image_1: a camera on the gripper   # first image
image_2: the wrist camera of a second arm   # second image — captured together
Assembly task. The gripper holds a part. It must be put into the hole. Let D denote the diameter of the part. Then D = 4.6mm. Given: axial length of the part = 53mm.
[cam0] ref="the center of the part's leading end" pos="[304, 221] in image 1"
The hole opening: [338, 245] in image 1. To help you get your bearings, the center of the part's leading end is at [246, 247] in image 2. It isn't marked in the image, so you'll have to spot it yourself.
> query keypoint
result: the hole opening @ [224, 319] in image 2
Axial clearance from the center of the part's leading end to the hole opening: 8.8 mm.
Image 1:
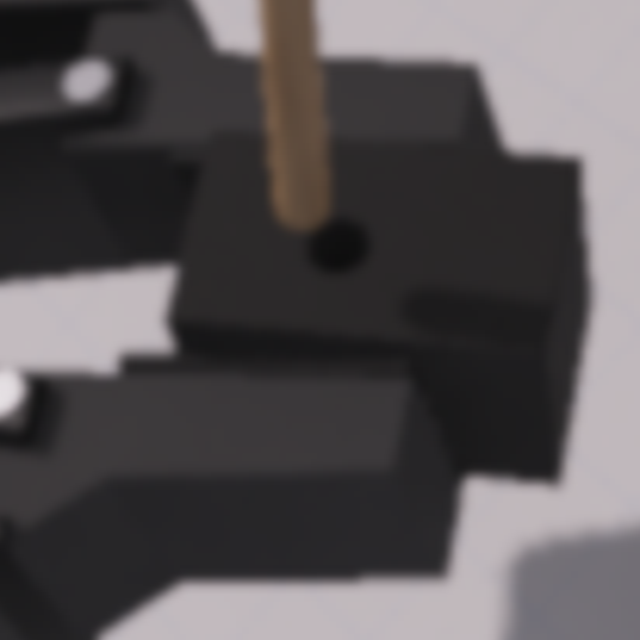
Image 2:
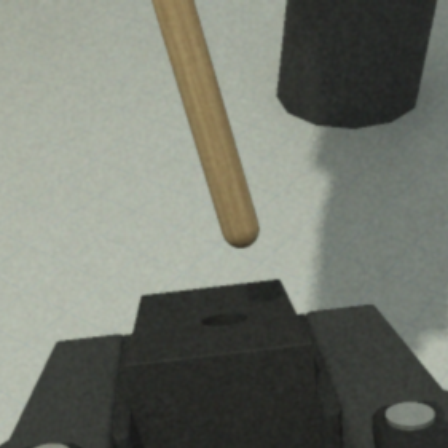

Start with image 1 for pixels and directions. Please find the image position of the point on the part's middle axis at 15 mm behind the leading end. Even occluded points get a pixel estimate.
[293, 87]
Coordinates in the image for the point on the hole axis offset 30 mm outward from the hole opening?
[284, 27]
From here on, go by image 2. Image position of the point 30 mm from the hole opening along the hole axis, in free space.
[195, 64]
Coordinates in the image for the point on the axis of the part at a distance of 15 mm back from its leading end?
[209, 122]
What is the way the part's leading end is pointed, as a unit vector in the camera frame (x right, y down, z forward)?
[0.30, 0.92, 0.25]
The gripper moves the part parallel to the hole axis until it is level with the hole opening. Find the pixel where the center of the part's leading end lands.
[253, 318]
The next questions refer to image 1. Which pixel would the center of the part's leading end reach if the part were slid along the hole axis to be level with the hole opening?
[319, 278]
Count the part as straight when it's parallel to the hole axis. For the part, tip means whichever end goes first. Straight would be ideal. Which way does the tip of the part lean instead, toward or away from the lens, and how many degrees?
Toward the lens, 8.4°
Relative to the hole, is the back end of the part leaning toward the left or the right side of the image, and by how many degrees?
Toward the right side, 7.3 degrees
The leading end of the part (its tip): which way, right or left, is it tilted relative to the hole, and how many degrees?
Left, 7.3°
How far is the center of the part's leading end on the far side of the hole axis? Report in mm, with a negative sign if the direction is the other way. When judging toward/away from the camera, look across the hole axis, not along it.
-2.8
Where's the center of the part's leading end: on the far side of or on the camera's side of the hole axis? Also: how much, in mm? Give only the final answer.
2.8 mm to the camera's side
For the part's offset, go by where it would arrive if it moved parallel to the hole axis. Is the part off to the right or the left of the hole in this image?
The left
